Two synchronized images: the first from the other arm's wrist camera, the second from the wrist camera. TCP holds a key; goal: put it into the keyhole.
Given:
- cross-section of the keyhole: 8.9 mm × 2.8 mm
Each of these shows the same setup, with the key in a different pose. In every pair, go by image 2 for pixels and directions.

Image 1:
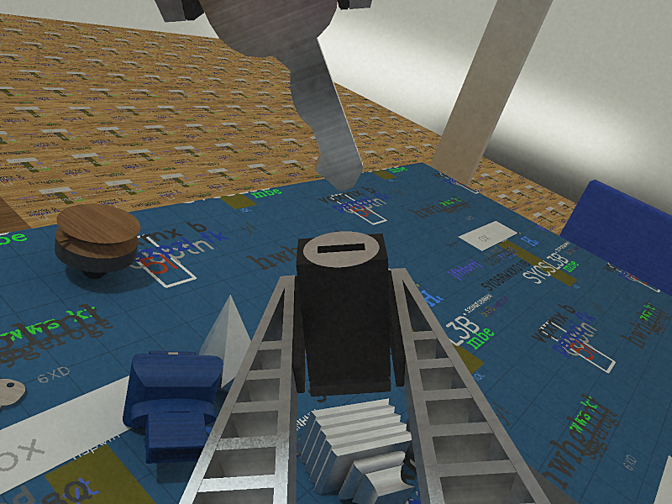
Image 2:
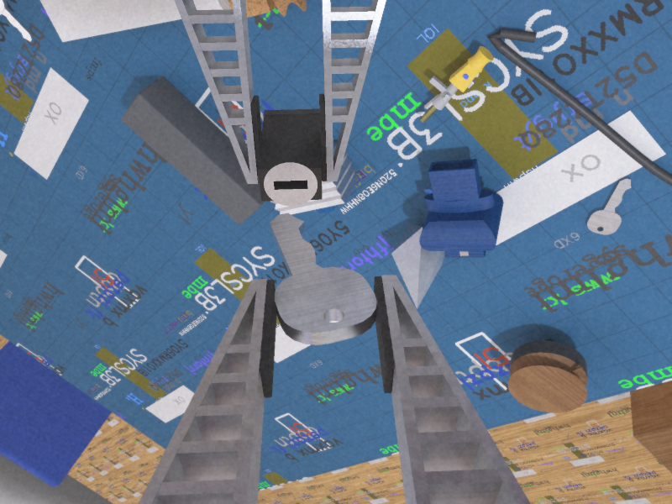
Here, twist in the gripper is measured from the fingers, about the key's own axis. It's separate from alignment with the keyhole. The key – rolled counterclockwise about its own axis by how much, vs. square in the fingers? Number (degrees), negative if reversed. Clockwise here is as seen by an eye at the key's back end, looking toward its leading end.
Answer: 1

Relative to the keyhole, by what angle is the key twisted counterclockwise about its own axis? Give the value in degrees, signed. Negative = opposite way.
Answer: 0

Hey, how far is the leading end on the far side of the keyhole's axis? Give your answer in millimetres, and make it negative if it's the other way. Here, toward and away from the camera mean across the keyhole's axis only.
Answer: 1.7
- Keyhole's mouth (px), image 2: [290, 184]
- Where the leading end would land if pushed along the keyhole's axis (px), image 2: [284, 189]
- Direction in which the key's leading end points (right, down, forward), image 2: [-0.31, -0.53, 0.79]
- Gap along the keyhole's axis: 11.6 mm

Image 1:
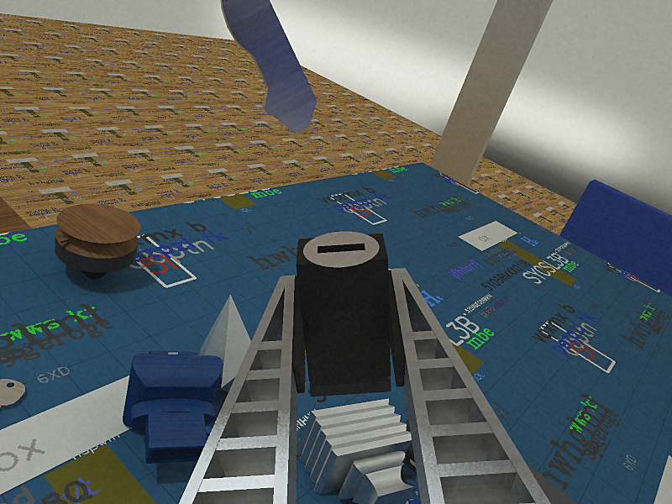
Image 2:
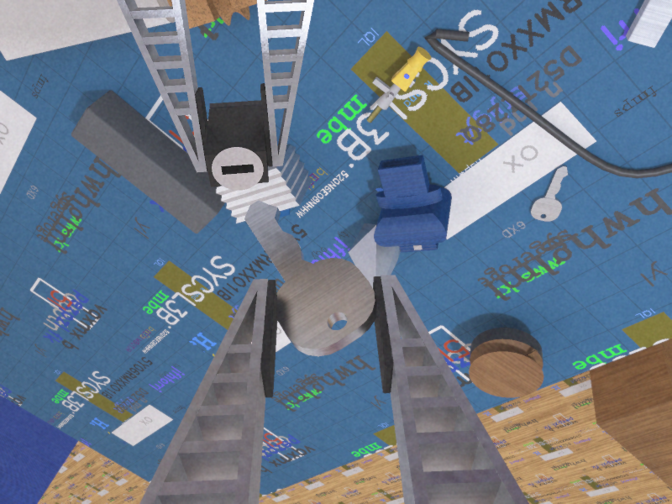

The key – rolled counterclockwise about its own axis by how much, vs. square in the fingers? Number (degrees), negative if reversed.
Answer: 16

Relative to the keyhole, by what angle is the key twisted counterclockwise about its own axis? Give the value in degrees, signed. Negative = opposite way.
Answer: 17

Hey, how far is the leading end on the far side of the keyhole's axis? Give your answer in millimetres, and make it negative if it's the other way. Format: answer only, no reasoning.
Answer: -5.2
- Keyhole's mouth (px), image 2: [237, 169]
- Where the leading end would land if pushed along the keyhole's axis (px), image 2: [254, 153]
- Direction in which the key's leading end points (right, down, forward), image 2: [-0.48, -0.61, 0.63]
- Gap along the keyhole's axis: 24.3 mm

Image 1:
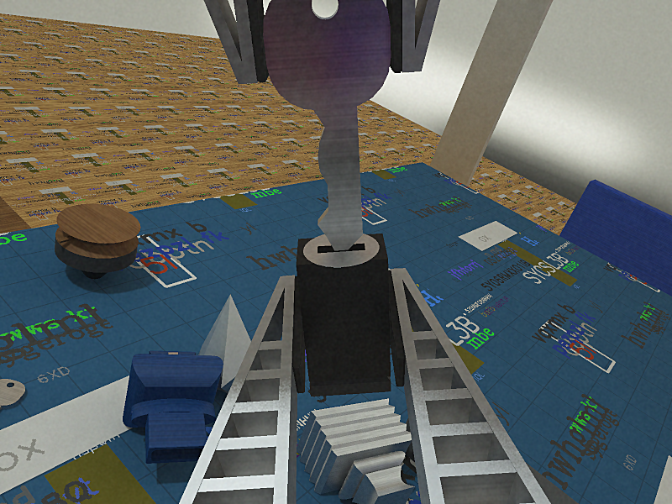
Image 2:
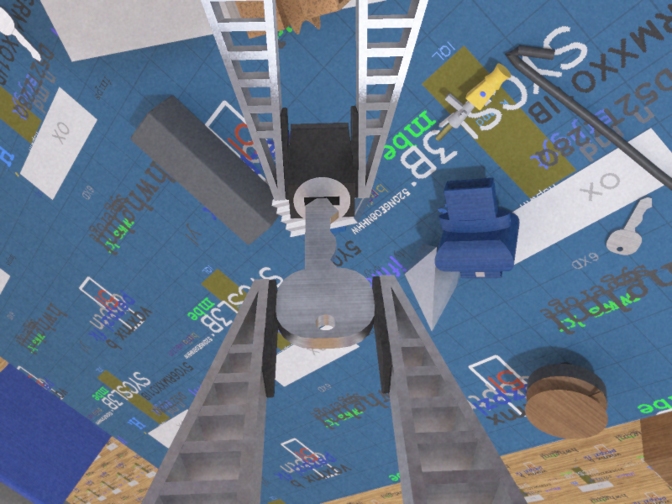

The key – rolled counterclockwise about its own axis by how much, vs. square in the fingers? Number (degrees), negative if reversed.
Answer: 0

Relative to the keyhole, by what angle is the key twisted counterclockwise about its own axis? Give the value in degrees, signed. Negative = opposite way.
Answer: 0

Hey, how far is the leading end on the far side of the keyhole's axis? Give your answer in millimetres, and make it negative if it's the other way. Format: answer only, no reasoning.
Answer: 0.0
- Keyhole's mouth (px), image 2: [322, 201]
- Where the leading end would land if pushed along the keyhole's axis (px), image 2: [322, 201]
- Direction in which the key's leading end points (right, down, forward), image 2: [-0.04, -0.65, 0.76]
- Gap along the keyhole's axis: 0.2 mm

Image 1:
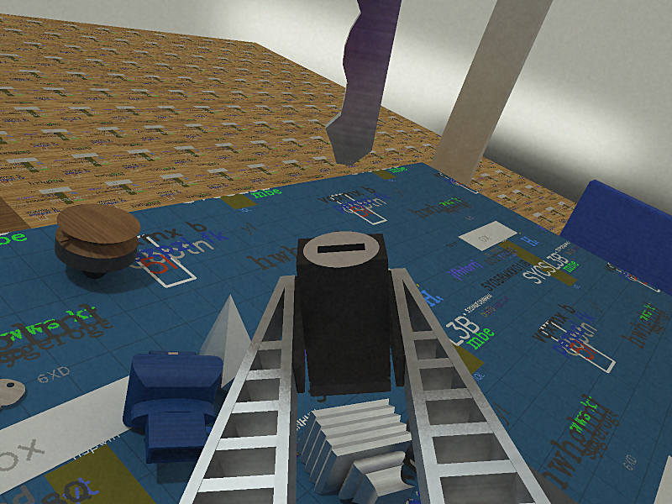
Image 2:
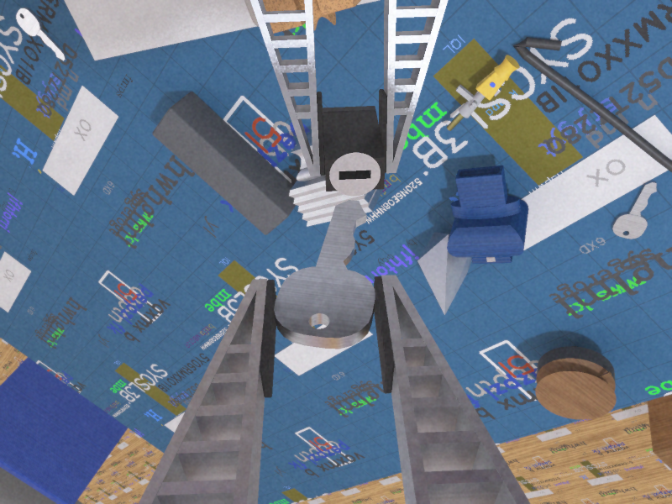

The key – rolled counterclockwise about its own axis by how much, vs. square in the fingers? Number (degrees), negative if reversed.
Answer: 0

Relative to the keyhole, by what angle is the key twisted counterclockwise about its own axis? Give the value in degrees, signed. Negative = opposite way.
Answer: -1

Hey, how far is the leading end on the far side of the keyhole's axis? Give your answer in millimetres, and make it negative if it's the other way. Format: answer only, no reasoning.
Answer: -3.1
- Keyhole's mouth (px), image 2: [355, 174]
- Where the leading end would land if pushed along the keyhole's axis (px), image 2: [350, 165]
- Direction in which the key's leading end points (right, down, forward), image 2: [0.18, -0.63, 0.75]
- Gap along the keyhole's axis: 17.8 mm

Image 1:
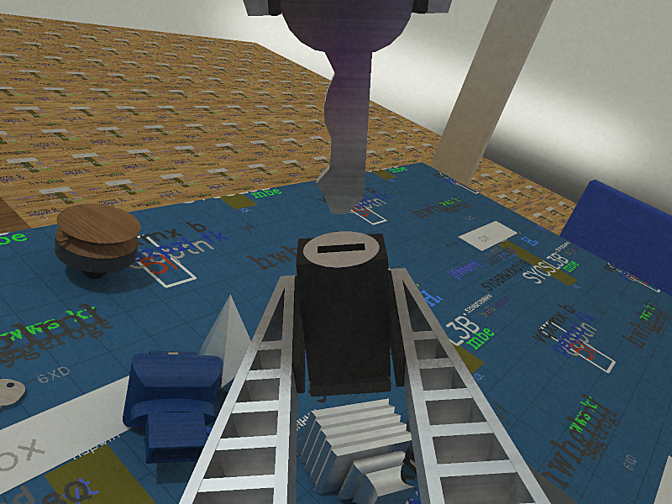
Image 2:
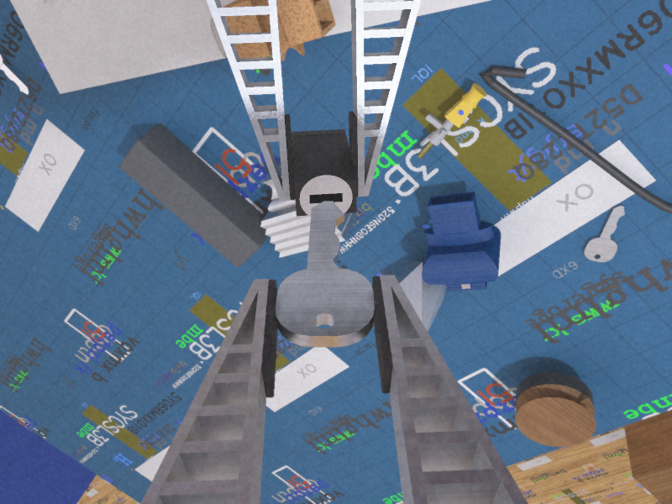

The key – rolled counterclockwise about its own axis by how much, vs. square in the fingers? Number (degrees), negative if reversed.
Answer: 0

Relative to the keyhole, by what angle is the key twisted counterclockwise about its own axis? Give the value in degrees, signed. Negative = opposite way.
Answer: 0

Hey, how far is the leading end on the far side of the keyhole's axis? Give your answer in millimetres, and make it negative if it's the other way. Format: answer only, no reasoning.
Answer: -3.7
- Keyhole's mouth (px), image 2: [326, 198]
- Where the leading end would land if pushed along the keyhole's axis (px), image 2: [325, 186]
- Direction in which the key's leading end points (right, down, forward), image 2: [0.01, -0.63, 0.78]
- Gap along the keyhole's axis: 9.2 mm
